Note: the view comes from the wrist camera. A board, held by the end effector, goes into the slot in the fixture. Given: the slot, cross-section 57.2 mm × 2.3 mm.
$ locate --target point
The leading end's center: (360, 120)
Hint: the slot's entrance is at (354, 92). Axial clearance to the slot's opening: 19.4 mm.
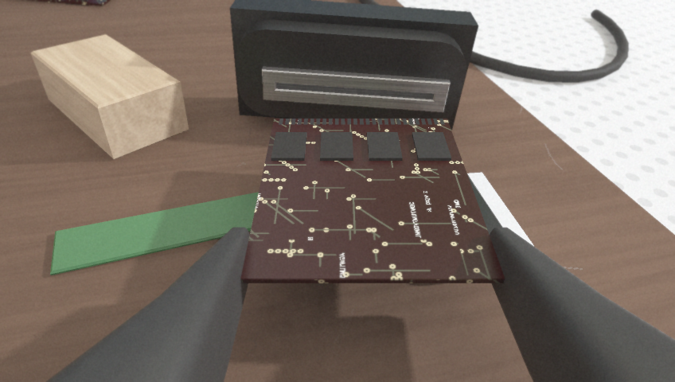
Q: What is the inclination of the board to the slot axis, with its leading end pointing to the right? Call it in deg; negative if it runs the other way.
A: -2
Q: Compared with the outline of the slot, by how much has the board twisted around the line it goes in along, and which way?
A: Anticlockwise, 3°.
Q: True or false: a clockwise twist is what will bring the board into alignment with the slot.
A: True
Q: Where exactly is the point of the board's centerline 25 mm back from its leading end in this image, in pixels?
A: (363, 165)
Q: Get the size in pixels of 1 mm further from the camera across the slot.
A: 2.5
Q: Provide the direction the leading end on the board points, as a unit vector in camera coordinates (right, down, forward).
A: [0.00, -0.64, 0.77]
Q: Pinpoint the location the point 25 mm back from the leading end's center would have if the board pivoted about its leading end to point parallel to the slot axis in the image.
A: (360, 165)
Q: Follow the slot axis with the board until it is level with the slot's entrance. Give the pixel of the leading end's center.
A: (360, 92)
